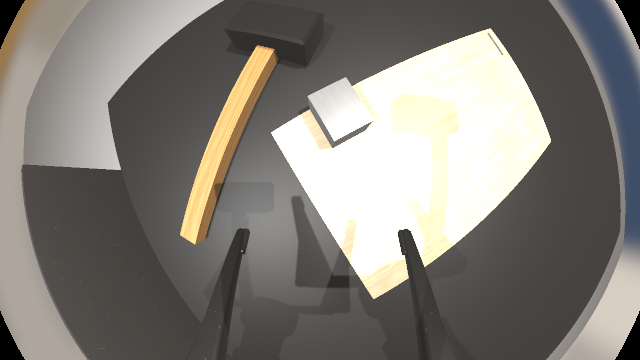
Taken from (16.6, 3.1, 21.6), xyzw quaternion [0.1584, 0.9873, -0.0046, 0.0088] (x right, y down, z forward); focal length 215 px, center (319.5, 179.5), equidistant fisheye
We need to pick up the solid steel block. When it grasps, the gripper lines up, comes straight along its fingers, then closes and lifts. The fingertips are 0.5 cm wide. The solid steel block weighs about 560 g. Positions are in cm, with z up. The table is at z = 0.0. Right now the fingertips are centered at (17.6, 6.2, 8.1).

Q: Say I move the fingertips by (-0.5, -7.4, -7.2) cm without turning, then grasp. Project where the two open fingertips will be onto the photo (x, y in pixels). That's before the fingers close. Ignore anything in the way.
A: (256, 142) and (355, 141)

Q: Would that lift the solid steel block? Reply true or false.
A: false
